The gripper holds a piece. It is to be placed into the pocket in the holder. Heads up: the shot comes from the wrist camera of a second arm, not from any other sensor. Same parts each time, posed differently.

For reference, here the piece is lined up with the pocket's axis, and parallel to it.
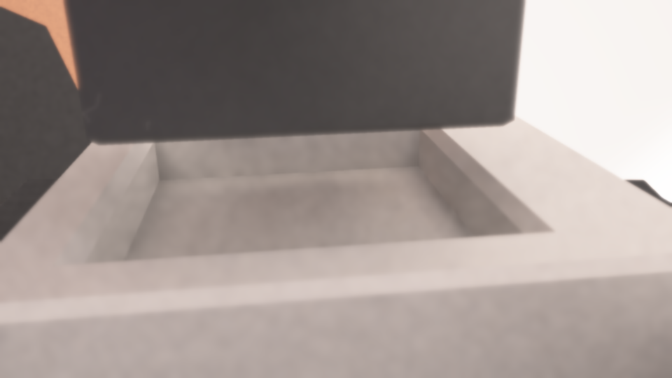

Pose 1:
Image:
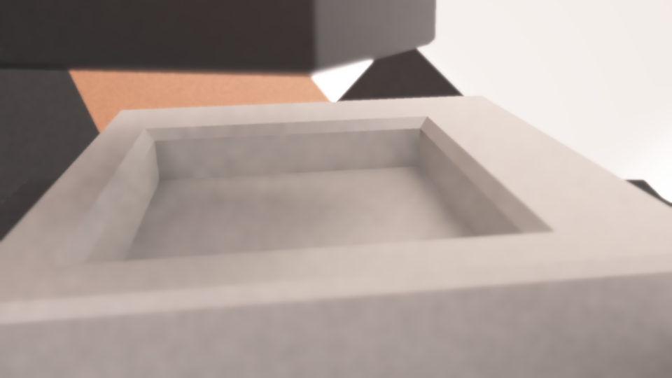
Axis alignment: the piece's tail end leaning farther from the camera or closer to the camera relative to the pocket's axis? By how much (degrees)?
4 degrees farther
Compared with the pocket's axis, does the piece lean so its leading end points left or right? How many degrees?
0 degrees
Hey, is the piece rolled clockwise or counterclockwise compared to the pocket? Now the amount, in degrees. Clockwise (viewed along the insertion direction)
29 degrees clockwise
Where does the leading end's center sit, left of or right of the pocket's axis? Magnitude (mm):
9.0 mm left
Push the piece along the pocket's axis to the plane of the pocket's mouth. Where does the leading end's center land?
(242, 169)
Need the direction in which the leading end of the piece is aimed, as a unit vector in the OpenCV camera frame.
[0.02, 0.96, 0.29]
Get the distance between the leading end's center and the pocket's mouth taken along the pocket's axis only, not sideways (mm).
18.0

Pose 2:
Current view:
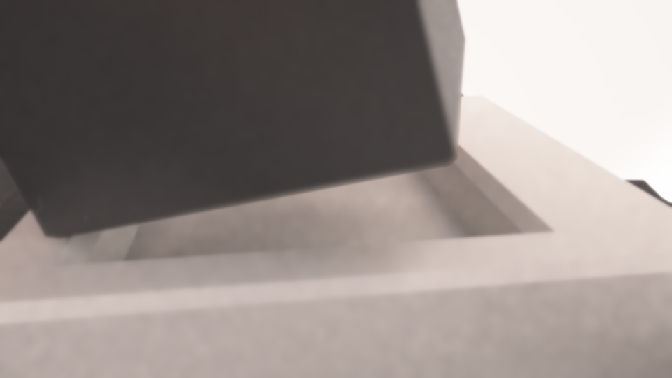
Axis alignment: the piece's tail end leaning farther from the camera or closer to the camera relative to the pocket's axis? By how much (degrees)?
1 degree closer
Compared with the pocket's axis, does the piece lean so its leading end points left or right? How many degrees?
16 degrees right
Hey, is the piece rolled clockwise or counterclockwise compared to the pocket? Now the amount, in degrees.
20 degrees clockwise
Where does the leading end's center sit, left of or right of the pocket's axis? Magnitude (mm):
0.8 mm left
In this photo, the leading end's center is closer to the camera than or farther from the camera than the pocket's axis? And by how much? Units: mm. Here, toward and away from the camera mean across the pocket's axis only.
8.1 mm closer
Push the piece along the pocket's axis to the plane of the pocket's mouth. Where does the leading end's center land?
(294, 185)
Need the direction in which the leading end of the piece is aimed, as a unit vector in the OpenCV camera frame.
[0.29, 0.88, 0.38]
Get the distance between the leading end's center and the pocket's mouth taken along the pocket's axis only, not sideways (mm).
8.7

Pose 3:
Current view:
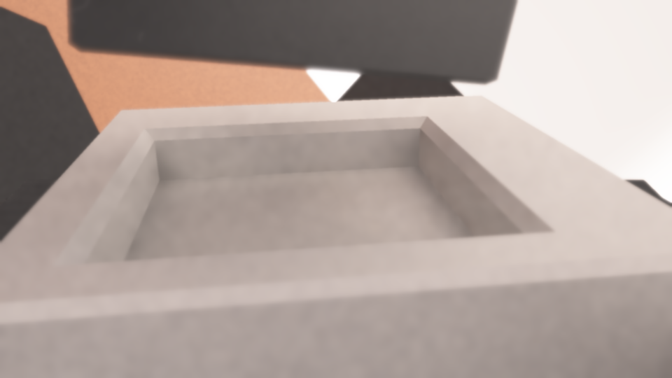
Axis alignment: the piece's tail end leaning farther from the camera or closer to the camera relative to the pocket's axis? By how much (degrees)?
3 degrees closer
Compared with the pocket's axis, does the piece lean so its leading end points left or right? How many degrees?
9 degrees left
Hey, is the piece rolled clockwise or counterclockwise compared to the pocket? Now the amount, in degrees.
11 degrees counterclockwise
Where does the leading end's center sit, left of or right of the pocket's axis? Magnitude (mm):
4.2 mm left
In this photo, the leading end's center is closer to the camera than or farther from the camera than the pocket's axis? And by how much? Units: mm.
0.0 mm
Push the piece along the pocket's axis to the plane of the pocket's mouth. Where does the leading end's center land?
(272, 168)
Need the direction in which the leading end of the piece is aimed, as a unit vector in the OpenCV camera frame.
[-0.15, 0.91, 0.39]
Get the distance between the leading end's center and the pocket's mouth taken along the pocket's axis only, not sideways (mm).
21.3

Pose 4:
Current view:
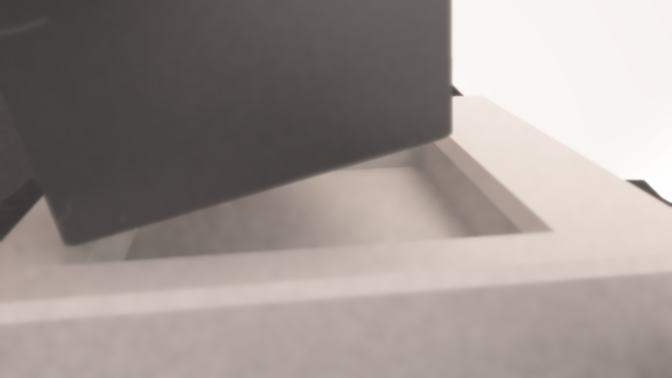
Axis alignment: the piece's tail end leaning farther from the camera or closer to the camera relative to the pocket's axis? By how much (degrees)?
9 degrees closer
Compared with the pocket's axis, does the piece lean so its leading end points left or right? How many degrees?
6 degrees right
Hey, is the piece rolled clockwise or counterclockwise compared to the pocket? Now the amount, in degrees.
15 degrees counterclockwise
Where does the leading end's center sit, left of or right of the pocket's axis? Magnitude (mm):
10.3 mm left
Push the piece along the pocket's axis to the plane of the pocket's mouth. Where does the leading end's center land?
(234, 169)
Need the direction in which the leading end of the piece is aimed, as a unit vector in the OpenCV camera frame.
[0.10, 0.86, 0.50]
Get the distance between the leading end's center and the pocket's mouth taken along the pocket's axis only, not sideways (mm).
7.7

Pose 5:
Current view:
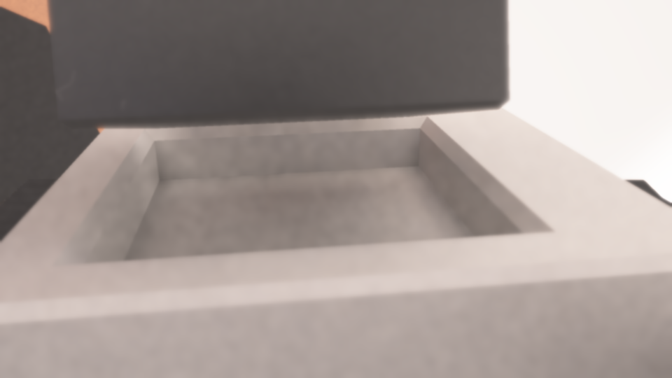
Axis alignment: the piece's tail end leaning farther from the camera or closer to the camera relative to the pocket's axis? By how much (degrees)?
15 degrees farther
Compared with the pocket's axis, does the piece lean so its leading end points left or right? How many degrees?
1 degree right
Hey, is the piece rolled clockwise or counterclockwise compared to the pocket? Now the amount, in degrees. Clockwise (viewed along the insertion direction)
1 degree clockwise
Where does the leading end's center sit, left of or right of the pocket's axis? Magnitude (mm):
1.4 mm left
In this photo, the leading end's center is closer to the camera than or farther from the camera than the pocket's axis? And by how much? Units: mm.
3.4 mm closer
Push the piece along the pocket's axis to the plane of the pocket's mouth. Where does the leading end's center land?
(290, 175)
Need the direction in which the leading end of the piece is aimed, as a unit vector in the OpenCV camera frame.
[0.05, 0.99, 0.11]
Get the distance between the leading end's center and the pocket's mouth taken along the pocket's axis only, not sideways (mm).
8.5

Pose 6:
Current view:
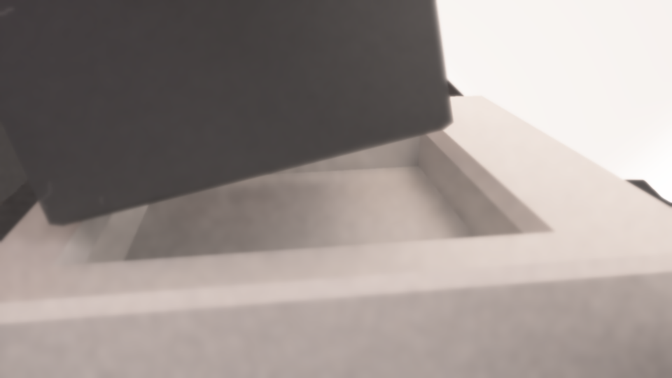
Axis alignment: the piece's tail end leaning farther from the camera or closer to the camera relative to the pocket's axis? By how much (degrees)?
2 degrees closer
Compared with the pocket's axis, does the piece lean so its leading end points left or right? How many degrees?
12 degrees right
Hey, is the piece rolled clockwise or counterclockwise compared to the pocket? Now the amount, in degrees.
1 degree counterclockwise
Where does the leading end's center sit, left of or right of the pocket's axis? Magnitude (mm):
6.7 mm left
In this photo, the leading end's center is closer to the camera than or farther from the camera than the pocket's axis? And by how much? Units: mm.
1.0 mm farther
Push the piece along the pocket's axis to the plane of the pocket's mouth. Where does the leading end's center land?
(256, 167)
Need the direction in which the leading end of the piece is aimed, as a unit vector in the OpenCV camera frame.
[0.21, 0.89, 0.40]
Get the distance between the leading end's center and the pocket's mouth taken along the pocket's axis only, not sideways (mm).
7.4

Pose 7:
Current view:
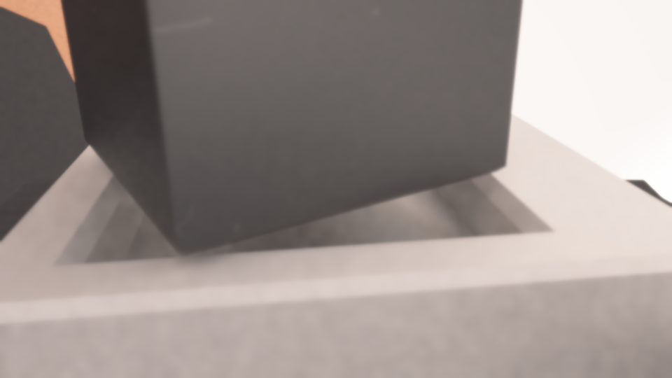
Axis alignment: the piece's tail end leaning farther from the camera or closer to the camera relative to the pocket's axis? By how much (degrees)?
1 degree closer
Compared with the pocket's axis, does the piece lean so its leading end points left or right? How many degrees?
0 degrees
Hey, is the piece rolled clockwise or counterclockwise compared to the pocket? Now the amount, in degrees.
25 degrees counterclockwise
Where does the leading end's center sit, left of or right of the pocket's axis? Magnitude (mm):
3.0 mm left
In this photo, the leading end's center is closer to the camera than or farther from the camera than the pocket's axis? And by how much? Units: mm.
0.3 mm closer
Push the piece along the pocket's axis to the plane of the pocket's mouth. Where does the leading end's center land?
(280, 168)
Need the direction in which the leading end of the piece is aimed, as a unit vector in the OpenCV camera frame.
[0.01, 0.93, 0.37]
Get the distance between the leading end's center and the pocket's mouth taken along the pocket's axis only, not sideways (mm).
1.9
